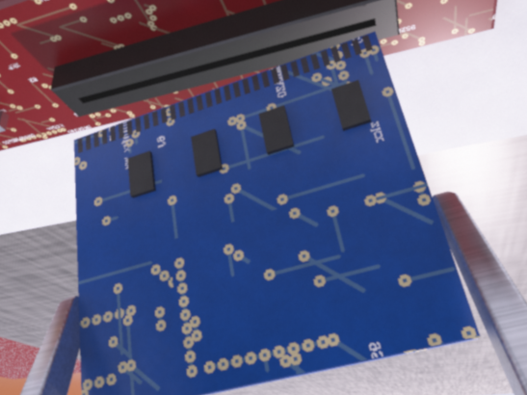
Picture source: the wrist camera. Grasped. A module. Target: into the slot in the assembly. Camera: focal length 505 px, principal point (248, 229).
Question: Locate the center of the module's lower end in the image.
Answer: (214, 91)

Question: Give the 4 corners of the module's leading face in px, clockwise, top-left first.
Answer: (78, 137), (368, 32), (369, 38), (82, 141)

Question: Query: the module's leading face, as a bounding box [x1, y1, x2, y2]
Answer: [78, 32, 369, 141]

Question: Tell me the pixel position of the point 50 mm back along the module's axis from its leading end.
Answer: (255, 335)

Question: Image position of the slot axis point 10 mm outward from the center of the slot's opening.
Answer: (214, 103)

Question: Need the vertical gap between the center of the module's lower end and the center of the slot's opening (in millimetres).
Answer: 7 mm

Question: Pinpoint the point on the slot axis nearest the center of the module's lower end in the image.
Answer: (214, 91)

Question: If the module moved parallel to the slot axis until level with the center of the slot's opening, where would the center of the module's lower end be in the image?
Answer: (214, 64)

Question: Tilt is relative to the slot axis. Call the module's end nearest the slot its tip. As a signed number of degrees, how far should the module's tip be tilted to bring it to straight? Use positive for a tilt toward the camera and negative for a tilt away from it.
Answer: -1.7°

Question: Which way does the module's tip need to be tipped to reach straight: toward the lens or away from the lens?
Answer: Away from the lens, by 1.7°.

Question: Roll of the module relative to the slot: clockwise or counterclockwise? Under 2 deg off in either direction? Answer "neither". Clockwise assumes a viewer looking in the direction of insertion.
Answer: neither

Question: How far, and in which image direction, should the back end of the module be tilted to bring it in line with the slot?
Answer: 8.3° to the left

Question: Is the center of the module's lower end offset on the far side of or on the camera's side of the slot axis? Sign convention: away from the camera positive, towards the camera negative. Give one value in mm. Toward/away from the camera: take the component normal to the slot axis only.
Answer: 0
